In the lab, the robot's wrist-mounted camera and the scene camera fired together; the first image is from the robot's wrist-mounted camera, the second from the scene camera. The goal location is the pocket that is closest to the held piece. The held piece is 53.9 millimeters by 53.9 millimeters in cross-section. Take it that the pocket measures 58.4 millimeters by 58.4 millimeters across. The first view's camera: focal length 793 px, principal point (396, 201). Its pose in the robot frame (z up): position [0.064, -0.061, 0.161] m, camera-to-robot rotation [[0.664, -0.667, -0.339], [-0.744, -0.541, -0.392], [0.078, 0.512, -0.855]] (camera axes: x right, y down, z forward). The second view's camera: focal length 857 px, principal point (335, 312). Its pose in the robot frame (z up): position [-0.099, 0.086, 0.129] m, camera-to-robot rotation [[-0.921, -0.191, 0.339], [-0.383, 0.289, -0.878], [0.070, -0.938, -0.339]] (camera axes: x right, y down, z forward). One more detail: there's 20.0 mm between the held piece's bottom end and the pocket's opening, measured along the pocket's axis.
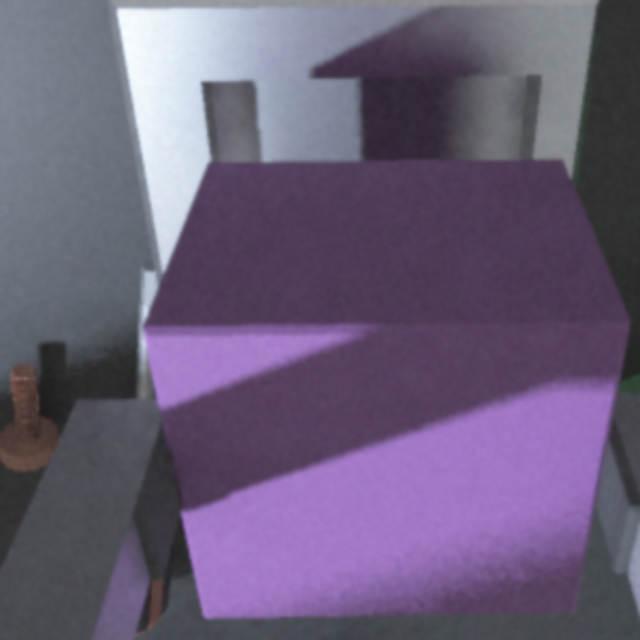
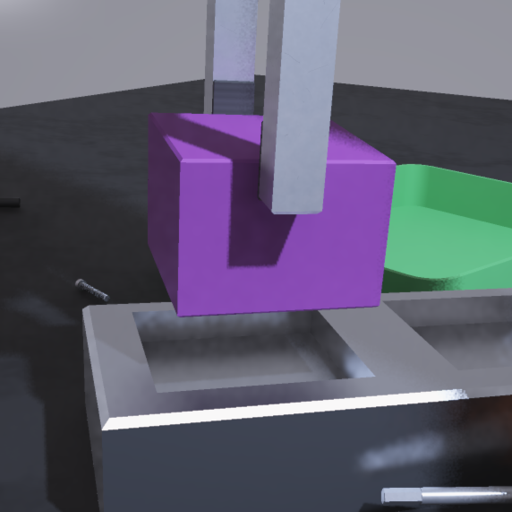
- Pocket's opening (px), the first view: (374, 222)
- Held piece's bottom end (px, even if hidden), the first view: (387, 298)
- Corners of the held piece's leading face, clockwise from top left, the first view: (214, 164), (556, 161), (528, 408), (247, 412)
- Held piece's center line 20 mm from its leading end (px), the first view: (387, 382)
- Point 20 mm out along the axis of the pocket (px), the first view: (381, 286)
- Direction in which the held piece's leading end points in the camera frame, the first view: [-0.02, -0.51, 0.86]
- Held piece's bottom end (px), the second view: (256, 275)
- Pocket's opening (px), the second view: (245, 342)
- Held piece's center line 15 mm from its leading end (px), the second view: (259, 224)
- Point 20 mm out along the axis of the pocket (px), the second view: (248, 276)
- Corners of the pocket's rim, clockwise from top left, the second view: (131, 312), (312, 304), (375, 376), (156, 392)
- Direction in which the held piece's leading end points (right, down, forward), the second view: [-0.09, 0.92, 0.39]
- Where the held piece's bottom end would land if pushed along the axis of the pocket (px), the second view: (254, 340)
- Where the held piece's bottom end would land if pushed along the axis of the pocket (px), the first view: (380, 234)

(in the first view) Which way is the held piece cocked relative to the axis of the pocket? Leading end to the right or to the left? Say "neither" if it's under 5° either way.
neither

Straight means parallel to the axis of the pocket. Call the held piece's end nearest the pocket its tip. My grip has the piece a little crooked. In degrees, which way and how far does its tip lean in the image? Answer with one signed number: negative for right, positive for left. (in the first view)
-4°

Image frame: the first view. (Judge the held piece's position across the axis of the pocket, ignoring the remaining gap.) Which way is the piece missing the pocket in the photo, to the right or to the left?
It's missing it to the right.

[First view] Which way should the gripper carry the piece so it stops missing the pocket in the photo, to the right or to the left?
It should carry it to the left.

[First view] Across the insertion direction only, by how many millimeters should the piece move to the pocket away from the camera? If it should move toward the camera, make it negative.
-2.8 mm

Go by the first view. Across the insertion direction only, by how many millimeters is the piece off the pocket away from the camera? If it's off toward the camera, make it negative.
+2.8 mm

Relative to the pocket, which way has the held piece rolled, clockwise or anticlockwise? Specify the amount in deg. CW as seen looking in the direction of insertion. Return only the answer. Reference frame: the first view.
1° anticlockwise
